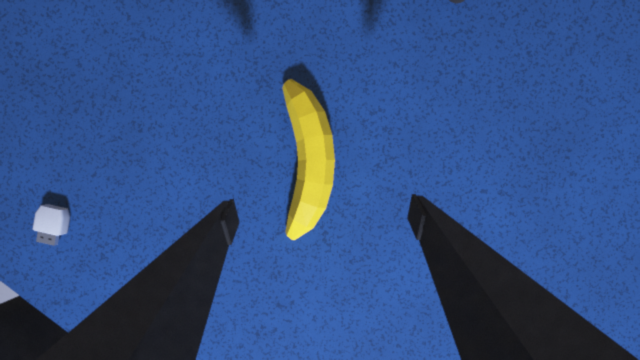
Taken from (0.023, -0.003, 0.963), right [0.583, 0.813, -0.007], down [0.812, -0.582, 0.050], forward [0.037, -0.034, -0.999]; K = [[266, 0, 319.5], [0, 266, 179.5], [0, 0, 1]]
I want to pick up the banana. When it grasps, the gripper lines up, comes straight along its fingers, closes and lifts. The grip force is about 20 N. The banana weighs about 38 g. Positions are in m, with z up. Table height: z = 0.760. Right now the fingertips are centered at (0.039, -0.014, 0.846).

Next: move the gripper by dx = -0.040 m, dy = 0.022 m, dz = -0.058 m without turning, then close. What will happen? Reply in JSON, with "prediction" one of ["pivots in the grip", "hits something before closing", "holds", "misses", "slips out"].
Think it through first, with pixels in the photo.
Open fingertips: (255, 126) and (372, 123)
Their height above the table: 0.028 m
Way in: clear.
Between the pads: nothing. They close 0.002 m short of it.
Answer: {"prediction": "misses"}
